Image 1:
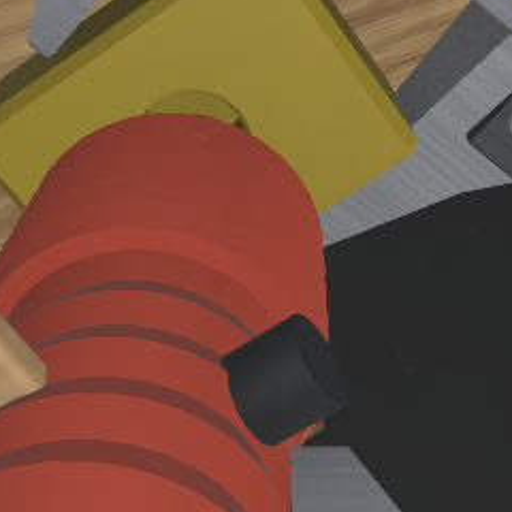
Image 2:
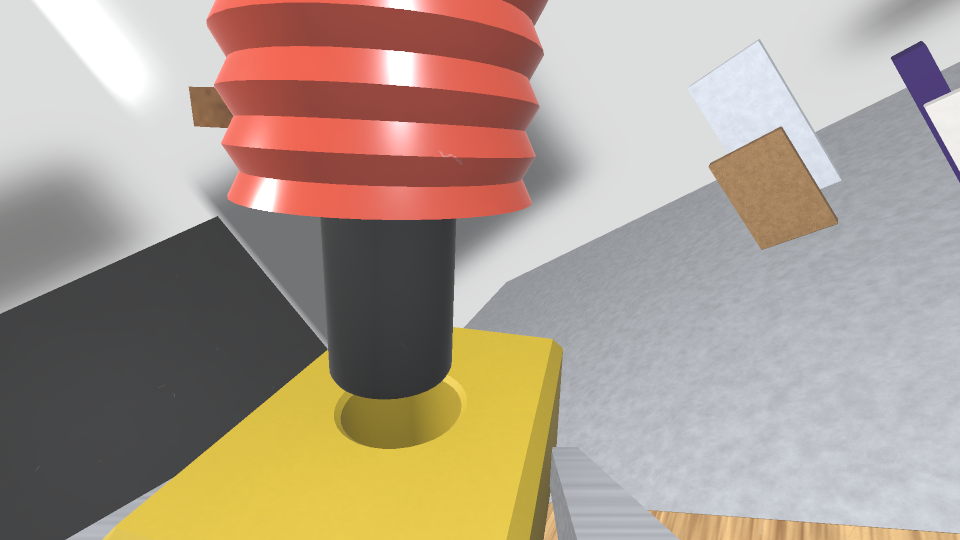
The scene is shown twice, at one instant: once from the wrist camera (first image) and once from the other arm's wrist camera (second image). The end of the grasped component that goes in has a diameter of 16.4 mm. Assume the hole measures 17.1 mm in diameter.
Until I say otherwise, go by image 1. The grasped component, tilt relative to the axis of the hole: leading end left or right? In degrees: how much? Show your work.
Leading end at [195, 166]
50 mm back along its center line: [139, 399]
If it were straight, that would be at [174, 399]
The difference has a component of 34.6 px left
At about 11.25 px/mm, that's 34.6 / 11.25 = 3.1 mm
Its rear end leans asin(3.1 / 50) = 4° that way, so its leading end points right
Final answer: right, 4°
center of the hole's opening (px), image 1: [189, 148]
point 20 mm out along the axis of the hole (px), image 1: [182, 211]
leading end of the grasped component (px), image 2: [392, 367]
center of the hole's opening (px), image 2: [402, 402]
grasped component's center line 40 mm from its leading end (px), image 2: [388, 46]
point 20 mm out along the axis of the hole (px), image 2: [392, 271]
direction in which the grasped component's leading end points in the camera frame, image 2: [-0.05, 0.96, 0.29]
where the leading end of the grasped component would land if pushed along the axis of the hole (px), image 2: [395, 405]
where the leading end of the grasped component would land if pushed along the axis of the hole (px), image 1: [197, 148]
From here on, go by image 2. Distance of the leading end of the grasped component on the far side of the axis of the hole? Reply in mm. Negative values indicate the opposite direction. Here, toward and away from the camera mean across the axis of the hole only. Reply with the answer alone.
-0.5
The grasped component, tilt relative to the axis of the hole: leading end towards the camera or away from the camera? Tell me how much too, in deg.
towards, 1°
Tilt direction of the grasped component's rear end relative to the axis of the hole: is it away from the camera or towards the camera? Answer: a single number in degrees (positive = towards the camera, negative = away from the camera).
-1
